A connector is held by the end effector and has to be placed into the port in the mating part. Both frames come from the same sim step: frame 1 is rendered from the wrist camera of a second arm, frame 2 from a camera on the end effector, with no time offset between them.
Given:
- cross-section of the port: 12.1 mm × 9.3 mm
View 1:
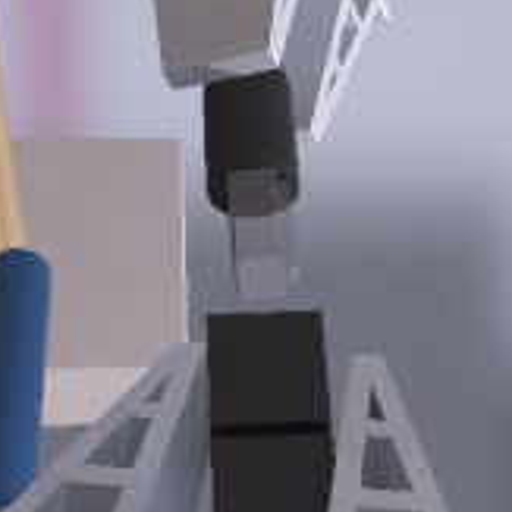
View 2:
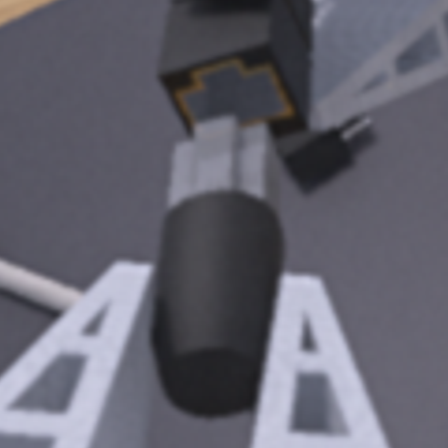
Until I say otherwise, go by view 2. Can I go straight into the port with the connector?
Not yet. Twist the connector 5° counterclockwise, as seen from its tail end. Then slide it straight in.
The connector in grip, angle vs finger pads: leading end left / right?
Left
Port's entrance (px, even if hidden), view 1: (262, 342)
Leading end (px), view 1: (258, 278)
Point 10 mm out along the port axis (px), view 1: (259, 281)
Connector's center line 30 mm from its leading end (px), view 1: (248, 112)
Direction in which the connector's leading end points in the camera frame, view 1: [0.06, 0.85, -0.53]
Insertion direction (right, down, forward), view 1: [0.06, 0.83, -0.55]
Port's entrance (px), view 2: (234, 103)
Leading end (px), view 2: (228, 152)
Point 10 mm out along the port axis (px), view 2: (228, 150)
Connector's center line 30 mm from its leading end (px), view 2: (217, 322)
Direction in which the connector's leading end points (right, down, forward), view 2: [0.02, -0.63, 0.77]
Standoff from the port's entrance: 10 mm
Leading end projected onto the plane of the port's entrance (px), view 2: (233, 103)
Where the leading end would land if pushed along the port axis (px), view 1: (262, 343)
